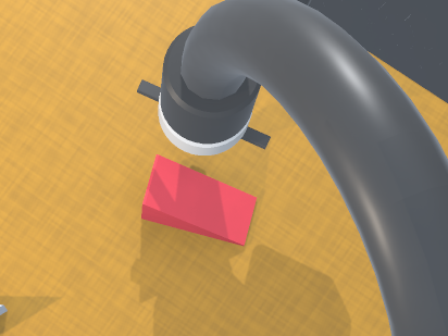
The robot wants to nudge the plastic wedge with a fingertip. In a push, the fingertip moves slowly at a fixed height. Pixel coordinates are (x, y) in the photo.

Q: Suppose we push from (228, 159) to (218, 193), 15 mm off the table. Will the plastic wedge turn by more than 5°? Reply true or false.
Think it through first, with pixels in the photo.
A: In the photo, it goes mostly down.
The center of mass is at (185, 199).
The push's line passes right of the center of mass.
Pushing down, right of the center of mass, turns it clockwise.
Answer: true
